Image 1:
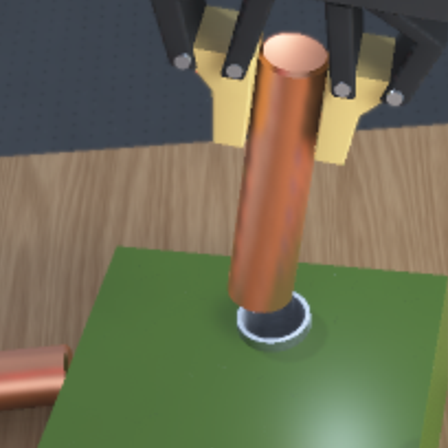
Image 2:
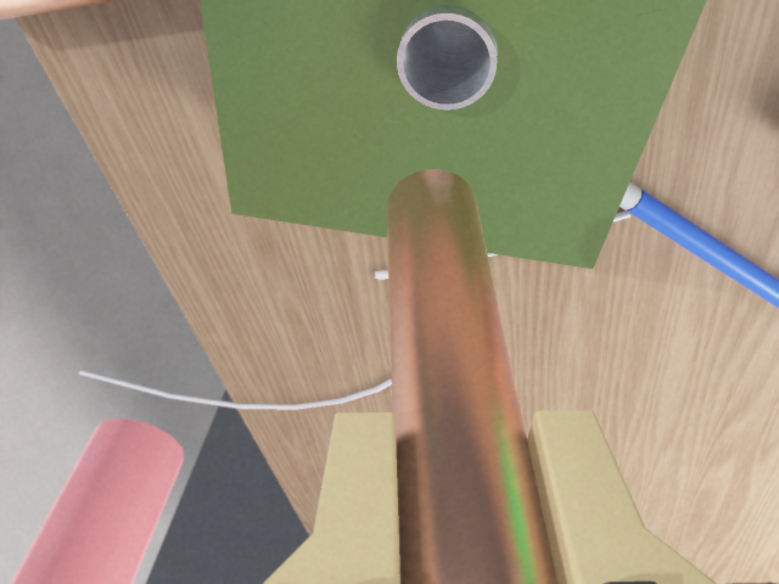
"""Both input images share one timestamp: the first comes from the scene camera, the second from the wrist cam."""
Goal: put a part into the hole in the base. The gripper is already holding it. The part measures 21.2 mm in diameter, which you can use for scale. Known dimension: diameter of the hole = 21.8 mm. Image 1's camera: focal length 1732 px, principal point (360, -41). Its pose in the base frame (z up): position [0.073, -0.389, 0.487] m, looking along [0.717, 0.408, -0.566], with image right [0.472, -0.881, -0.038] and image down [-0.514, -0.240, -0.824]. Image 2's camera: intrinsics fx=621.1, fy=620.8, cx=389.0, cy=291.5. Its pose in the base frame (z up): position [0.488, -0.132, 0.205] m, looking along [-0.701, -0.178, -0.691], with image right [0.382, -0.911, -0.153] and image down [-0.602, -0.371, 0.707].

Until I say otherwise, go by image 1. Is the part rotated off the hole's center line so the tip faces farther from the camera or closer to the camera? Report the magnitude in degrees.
Closer, 1 deg
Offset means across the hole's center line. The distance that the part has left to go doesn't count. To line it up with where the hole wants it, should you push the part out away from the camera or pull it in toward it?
Push out
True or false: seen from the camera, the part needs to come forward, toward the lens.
False
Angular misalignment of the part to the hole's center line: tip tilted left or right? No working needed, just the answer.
Left
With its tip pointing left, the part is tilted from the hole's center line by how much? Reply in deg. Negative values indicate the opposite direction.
10
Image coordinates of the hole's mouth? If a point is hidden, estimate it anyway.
(273, 315)
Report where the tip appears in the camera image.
(259, 291)
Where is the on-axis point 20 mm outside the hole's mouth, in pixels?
(269, 272)
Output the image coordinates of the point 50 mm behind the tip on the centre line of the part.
(277, 171)
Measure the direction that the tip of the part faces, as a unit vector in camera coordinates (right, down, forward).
[-0.14, 0.83, 0.53]
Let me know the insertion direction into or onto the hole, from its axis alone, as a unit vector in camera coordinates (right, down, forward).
[0.04, 0.82, 0.57]
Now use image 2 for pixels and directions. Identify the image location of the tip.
(430, 205)
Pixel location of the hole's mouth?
(446, 64)
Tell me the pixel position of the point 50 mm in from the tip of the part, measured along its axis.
(450, 366)
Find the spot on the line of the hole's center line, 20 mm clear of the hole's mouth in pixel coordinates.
(438, 104)
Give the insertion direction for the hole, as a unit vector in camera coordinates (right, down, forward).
[0.15, -0.71, 0.69]
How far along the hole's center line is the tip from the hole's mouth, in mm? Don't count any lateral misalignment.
31.3 mm
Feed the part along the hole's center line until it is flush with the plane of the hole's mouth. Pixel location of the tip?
(443, 135)
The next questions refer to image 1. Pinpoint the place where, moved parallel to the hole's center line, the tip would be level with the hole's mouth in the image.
(266, 359)
